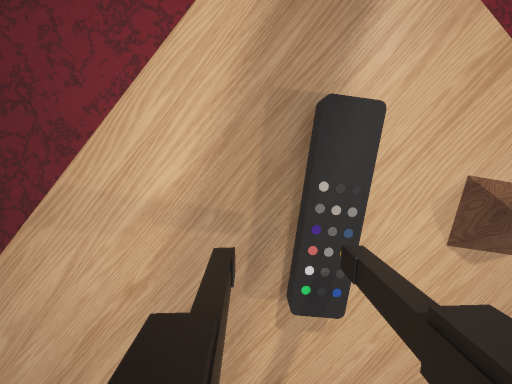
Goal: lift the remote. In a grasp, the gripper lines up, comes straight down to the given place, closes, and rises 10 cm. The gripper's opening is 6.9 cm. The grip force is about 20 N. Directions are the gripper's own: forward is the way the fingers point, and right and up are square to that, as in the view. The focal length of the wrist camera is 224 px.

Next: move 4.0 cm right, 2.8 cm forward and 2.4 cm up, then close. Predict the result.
It's held firmly, and lifts cleanly.

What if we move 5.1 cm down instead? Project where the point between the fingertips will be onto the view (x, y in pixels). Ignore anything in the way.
(286, 327)

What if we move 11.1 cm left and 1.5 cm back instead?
(97, 273)
